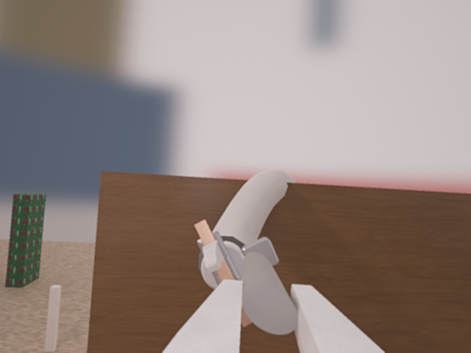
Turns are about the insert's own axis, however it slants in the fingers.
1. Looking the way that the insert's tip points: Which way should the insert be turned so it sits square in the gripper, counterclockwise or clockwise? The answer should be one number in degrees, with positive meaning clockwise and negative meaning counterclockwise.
-30

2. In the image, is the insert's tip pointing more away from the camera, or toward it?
Away

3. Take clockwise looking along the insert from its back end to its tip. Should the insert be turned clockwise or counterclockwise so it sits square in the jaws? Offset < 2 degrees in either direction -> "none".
Counterclockwise

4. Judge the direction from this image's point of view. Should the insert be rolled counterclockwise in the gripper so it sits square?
Yes

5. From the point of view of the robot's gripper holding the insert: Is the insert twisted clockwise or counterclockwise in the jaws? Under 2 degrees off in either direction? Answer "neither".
Clockwise
